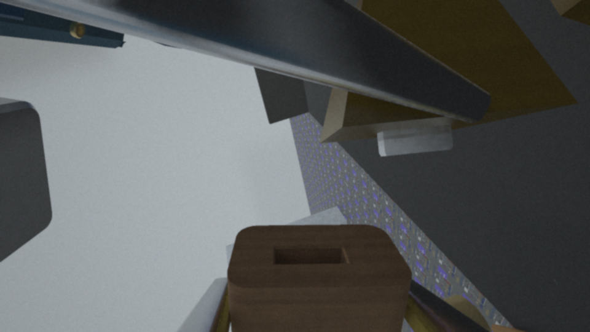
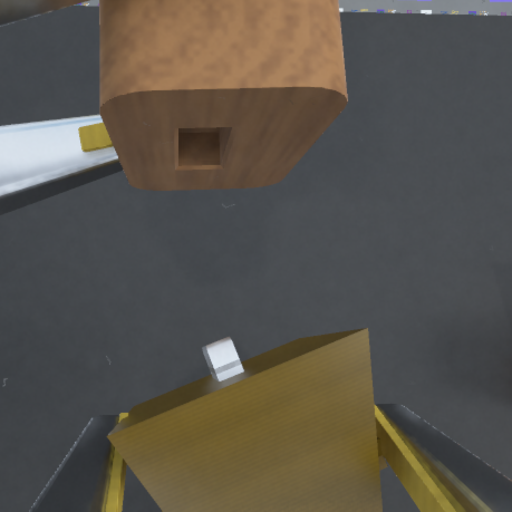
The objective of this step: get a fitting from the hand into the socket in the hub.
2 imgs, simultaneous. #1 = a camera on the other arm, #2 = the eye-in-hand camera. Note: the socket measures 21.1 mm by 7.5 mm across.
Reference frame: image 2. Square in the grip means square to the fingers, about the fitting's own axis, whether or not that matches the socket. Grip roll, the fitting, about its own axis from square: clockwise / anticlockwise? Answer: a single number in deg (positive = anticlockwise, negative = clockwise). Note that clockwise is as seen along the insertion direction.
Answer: 1
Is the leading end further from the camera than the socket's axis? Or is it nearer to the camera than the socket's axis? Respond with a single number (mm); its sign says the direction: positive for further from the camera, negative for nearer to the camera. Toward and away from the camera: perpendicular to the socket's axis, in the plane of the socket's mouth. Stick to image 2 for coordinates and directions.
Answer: 29
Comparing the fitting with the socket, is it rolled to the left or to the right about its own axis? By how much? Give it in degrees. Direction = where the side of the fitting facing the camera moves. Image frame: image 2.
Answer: 1 degree right
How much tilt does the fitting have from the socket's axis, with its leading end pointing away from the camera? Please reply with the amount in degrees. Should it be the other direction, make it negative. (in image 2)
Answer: 5
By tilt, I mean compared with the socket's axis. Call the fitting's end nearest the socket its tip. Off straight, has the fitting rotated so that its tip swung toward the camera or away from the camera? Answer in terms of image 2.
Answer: Away from the camera
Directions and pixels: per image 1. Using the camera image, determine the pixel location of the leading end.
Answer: (415, 152)
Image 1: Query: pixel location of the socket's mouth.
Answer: (310, 254)
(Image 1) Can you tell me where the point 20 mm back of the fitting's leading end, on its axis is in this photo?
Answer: (408, 81)
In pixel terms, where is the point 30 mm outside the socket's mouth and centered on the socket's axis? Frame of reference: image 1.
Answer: (314, 160)
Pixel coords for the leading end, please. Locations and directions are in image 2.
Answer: (214, 342)
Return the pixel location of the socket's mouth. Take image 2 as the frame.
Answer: (202, 151)
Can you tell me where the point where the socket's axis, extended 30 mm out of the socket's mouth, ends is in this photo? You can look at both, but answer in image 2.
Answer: (210, 349)
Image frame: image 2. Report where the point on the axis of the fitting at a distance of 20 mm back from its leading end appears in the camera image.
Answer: (253, 442)
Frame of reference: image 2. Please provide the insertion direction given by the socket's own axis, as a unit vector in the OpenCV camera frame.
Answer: [-0.03, -0.98, 0.17]
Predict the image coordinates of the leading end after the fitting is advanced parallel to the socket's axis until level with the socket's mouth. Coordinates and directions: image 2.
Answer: (208, 190)
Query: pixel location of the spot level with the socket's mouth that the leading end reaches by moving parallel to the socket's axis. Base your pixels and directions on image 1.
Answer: (399, 248)
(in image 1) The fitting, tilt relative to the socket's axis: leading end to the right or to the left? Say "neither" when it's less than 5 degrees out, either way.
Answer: right
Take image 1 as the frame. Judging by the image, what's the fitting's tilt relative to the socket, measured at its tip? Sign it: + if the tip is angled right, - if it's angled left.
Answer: 11°
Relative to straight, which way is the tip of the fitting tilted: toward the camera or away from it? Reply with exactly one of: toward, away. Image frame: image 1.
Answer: toward
